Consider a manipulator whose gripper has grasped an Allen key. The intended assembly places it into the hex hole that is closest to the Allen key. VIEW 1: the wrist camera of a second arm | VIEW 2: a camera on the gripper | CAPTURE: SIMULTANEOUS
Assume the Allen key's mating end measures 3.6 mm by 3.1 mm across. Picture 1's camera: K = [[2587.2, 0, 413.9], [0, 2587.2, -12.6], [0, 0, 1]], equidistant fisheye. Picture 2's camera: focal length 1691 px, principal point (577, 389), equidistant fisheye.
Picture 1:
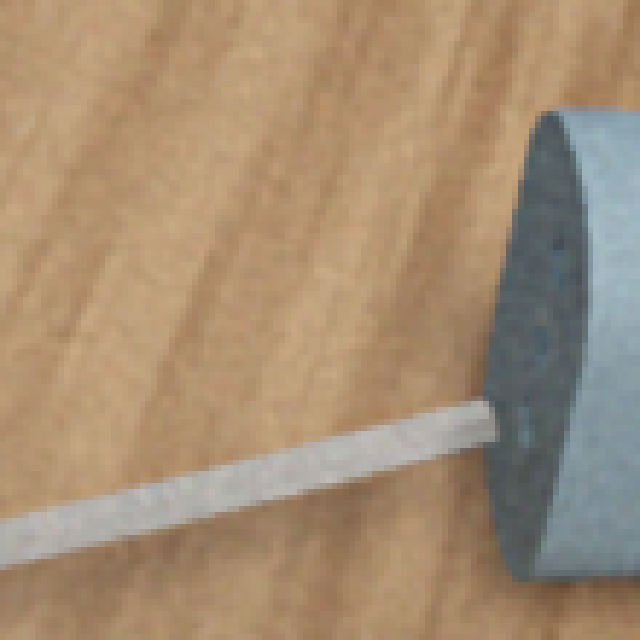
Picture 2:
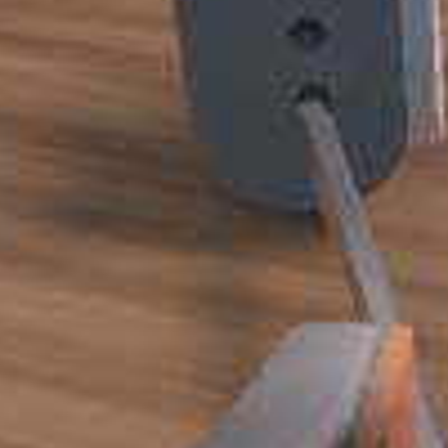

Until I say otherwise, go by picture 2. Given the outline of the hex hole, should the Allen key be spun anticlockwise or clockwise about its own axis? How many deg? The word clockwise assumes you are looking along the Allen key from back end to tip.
Unclear from this view: somewhere between 14° clockwise and 21° anticlockwise. I'd look again from closer, or from another side.
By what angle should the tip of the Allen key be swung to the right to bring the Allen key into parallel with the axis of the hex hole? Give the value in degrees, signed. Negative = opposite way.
17
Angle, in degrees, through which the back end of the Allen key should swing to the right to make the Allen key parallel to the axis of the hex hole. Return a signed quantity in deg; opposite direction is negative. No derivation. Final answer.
-17
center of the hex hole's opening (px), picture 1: (525, 423)
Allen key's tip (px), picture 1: (488, 422)
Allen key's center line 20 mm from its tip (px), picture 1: (231, 489)
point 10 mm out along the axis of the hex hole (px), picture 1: (389, 425)
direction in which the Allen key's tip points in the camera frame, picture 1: [0.90, -0.17, 0.40]
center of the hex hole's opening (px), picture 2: (314, 100)
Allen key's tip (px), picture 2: (310, 113)
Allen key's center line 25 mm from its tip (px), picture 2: (358, 256)
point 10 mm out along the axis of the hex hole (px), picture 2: (301, 152)
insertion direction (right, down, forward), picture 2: [0.00, -0.63, 0.77]
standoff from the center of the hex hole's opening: 0.28 cm
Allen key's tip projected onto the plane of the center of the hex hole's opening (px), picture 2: (313, 100)
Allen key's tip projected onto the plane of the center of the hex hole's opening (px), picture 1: (525, 421)
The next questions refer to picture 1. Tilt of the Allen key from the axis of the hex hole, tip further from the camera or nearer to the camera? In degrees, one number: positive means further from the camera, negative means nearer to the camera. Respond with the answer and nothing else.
11
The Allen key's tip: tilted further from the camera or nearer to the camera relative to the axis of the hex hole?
further
